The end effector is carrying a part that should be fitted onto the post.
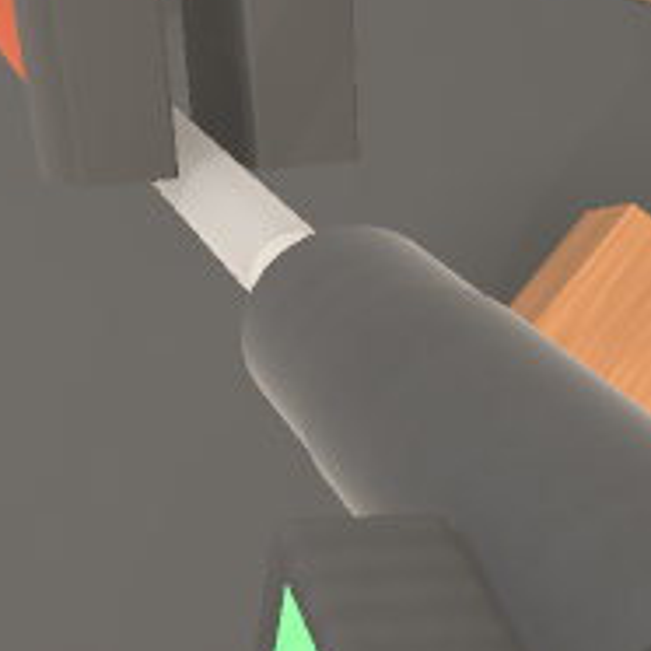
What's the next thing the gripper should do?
It's lined up and straight, so push it straight on.

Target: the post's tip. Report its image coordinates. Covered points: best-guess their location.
(295, 276)

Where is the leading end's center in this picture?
(344, 323)

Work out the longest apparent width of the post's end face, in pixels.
93 px

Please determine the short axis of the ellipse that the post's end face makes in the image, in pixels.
83 px

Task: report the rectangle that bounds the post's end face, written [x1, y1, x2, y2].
[250, 233, 340, 318]

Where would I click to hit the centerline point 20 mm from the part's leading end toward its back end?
(502, 479)

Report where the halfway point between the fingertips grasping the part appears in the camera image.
(583, 582)

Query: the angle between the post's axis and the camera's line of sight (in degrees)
26.7 degrees

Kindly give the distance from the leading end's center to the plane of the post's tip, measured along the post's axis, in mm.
8.8 mm

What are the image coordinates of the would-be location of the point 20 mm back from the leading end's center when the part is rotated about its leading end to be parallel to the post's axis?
(501, 482)

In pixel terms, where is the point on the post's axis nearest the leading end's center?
(345, 326)
